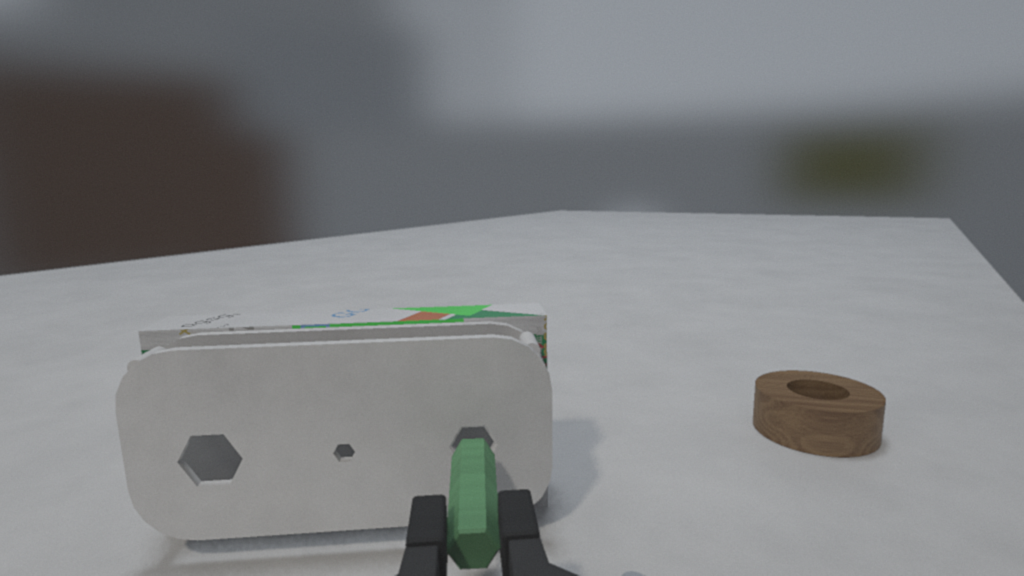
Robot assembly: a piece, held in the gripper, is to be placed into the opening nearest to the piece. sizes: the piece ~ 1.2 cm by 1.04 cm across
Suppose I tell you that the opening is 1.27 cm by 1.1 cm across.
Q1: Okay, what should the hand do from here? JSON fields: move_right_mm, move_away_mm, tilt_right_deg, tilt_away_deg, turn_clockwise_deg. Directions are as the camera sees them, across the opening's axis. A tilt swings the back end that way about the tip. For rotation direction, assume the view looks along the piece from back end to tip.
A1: {"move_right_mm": 0.2, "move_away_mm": 0.9, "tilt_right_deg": 2, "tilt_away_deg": -5, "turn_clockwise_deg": 0}

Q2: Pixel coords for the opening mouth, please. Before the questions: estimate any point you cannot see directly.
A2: (473, 445)

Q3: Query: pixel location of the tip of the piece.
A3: (473, 454)

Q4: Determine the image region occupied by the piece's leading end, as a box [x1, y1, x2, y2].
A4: [455, 439, 491, 469]

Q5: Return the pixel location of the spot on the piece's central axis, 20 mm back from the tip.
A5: (473, 499)

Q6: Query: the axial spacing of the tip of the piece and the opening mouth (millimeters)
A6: 7 mm

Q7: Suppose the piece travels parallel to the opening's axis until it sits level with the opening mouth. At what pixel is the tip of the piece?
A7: (472, 442)

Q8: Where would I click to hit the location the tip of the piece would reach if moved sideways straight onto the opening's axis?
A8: (474, 457)

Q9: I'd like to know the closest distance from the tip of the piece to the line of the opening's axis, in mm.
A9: 1 mm
